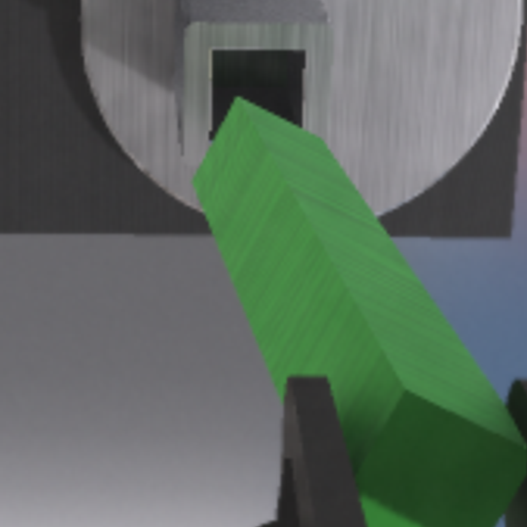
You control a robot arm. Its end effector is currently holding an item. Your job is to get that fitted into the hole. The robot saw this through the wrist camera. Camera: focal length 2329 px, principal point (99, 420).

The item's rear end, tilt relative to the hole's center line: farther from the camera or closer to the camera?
Closer
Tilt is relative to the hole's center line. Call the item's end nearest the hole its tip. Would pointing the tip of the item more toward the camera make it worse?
No
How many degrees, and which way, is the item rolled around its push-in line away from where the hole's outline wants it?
26.6° clockwise.
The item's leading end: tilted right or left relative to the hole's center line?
Left
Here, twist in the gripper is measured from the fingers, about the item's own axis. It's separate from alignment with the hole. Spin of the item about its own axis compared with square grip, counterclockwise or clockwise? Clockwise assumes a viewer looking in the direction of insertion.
Clockwise
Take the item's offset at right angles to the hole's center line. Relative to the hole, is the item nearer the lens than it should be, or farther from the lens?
Farther
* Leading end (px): (256, 159)
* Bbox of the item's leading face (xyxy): [191, 95, 321, 222]
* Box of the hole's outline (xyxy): [209, 50, 305, 141]
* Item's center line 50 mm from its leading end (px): (336, 306)
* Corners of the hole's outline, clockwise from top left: (212, 50), (305, 51), (301, 141), (209, 140)
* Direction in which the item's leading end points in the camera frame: [-0.06, -0.33, 0.94]
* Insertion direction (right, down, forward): [0.00, -0.39, 0.92]
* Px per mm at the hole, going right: 9.9
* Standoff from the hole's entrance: 17.0 mm
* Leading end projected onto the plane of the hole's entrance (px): (246, 112)
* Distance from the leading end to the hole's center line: 2.0 mm
